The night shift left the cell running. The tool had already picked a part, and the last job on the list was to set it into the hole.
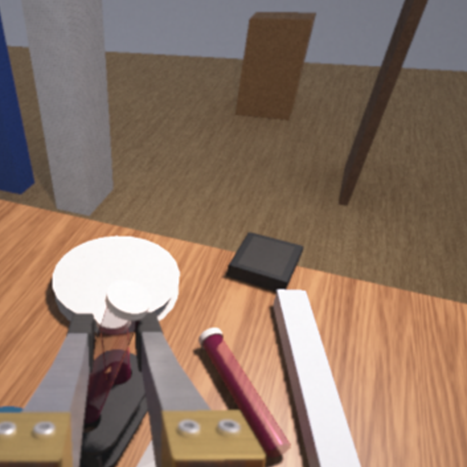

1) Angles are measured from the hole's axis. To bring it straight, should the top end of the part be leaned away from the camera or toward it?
Lean it 4 degrees away from the camera.
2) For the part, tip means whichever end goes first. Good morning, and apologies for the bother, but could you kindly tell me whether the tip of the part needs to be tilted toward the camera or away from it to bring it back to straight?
Toward
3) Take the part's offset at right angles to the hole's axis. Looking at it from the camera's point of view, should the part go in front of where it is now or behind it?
front
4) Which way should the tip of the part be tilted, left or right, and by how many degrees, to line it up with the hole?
Right, 16 degrees
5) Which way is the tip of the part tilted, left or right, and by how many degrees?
Left, 16 degrees
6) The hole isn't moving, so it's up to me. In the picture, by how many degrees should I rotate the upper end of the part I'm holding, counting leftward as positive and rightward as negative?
16°
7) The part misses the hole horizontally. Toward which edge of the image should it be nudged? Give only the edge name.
left
